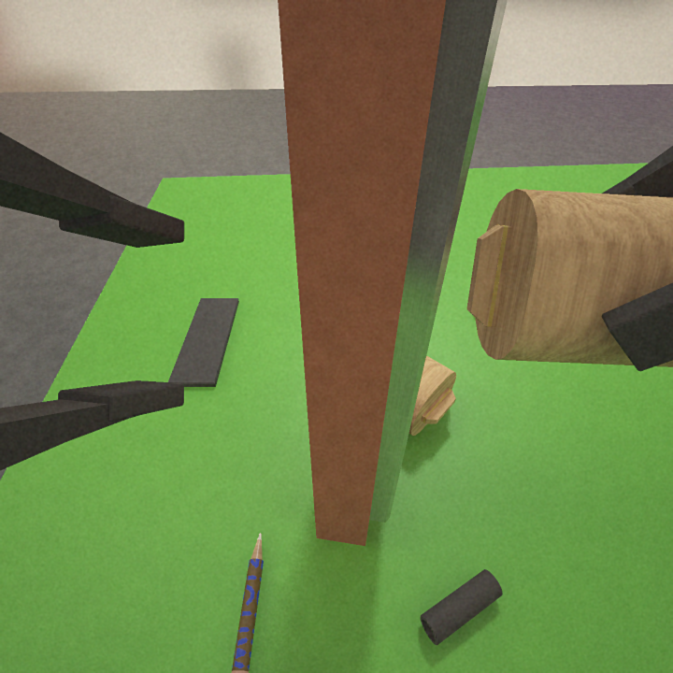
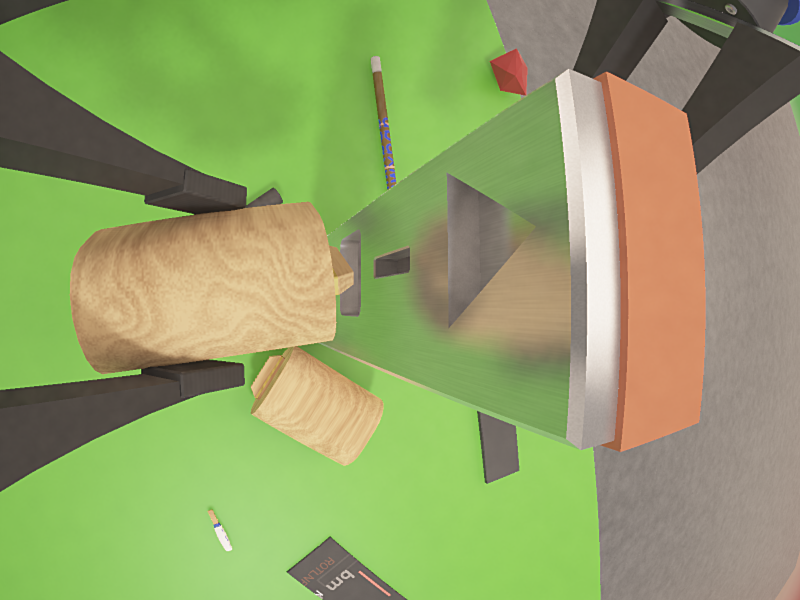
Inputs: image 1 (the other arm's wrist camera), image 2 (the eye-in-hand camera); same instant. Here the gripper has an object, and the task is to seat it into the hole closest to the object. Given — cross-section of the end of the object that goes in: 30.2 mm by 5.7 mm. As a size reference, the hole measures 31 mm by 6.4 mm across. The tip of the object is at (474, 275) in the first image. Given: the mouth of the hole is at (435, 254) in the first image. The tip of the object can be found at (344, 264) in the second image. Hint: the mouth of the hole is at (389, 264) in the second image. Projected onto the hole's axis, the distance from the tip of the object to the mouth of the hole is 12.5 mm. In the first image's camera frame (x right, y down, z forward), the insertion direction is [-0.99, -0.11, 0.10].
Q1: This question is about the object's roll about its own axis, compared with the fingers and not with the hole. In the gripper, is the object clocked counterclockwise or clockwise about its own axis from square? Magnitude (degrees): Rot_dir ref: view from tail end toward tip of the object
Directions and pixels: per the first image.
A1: Clockwise, 26°
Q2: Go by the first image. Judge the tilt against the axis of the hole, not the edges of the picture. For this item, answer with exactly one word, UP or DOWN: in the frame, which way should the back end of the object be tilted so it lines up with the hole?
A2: DOWN
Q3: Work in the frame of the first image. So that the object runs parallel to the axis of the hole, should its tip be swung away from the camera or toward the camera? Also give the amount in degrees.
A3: Away, 8°
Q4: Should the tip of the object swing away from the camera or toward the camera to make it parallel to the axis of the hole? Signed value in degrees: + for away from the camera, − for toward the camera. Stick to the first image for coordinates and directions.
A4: +8
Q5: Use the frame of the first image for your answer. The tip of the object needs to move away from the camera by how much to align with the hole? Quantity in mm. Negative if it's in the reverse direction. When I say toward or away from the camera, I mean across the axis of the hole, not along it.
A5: -3.3
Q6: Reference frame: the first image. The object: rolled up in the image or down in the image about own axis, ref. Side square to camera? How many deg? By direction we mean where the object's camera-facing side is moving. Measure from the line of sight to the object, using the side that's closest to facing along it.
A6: Down, 8°
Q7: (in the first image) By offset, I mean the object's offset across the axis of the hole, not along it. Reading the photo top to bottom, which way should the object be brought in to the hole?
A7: Toward the top
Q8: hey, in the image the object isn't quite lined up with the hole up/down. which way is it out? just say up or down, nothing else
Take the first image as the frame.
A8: down
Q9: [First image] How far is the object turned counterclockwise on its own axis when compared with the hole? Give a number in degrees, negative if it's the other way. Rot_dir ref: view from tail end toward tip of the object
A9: -26
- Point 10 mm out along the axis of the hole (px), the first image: (470, 257)
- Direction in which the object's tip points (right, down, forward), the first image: [-1.00, -0.04, -0.03]
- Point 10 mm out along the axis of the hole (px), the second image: (357, 263)
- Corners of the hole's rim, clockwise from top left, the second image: (373, 258), (409, 247), (409, 270), (373, 277)
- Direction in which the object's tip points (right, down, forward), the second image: [0.94, -0.14, 0.33]
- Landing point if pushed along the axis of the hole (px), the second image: (382, 265)
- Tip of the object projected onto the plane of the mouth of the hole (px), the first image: (432, 272)
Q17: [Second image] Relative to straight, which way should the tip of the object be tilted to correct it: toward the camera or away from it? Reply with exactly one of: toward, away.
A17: away
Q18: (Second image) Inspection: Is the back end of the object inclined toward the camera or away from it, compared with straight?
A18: The back end is inclined 2° away from the camera.
